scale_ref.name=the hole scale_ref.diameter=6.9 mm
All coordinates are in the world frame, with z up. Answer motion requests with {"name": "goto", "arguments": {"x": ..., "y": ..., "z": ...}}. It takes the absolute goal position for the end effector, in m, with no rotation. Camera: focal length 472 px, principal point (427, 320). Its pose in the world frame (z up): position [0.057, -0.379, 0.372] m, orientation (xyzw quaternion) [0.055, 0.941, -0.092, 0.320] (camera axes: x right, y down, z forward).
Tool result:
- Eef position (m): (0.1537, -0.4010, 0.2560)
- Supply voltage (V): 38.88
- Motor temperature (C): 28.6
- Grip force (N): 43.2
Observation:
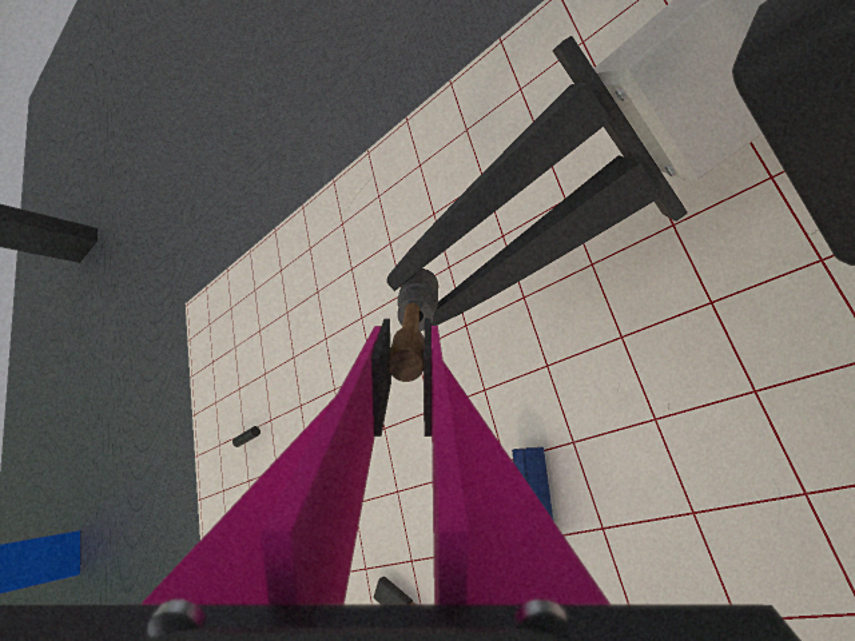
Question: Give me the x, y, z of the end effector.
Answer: (0.1537, -0.4010, 0.2560)

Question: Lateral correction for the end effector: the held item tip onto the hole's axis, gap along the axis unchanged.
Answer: {"name": "goto", "arguments": {"x": 0.1541, "y": -0.3982, "z": 0.2538}}

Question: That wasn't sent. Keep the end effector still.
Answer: {"name": "goto", "arguments": {"x": 0.1537, "y": -0.4010, "z": 0.2560}}
